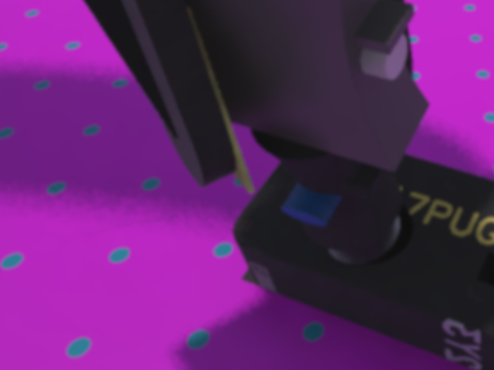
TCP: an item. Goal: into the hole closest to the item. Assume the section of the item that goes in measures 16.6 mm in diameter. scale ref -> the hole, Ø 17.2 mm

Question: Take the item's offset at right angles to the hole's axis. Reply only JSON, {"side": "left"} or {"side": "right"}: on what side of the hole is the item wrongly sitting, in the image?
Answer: {"side": "left"}

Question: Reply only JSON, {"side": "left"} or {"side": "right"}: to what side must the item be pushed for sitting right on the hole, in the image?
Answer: {"side": "right"}

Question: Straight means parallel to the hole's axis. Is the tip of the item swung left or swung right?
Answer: It's swung right.

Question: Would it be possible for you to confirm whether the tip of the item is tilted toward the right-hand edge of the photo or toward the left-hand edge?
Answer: It is tilted toward the right-hand edge.

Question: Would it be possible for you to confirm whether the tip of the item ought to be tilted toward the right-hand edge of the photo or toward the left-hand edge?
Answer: It ought to be tilted toward the left-hand edge.

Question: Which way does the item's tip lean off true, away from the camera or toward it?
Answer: Away

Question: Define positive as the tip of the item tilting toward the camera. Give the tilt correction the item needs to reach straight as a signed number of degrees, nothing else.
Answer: 5

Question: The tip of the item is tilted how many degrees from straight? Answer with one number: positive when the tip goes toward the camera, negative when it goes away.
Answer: -5°
